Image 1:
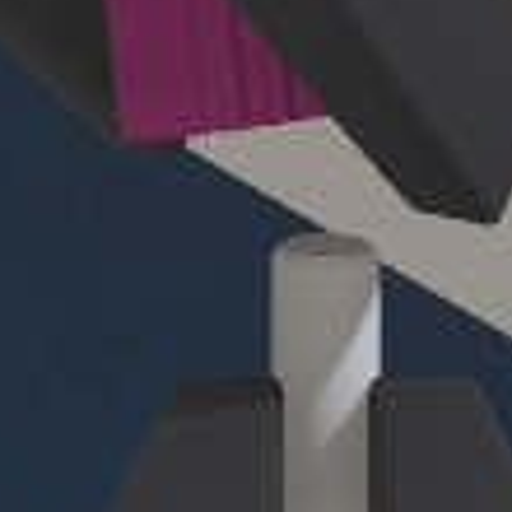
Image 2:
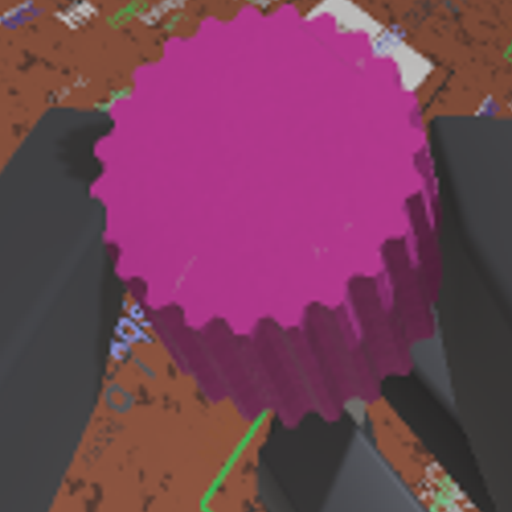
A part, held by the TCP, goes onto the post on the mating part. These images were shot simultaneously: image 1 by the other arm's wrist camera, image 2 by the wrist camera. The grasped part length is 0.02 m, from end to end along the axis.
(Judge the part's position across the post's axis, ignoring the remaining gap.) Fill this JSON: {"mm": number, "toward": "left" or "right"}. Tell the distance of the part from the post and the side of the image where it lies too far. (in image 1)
{"mm": 3.5, "toward": "left"}

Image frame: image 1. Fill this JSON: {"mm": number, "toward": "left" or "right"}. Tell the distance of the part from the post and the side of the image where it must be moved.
{"mm": 3.5, "toward": "right"}

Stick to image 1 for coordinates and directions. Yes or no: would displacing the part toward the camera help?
Yes

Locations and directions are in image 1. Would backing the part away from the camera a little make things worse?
Yes

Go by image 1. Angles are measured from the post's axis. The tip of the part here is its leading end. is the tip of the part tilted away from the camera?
no

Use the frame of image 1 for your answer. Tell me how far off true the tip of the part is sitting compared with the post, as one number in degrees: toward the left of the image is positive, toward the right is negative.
-8°

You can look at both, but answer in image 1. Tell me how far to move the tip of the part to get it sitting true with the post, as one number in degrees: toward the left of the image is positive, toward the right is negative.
8°
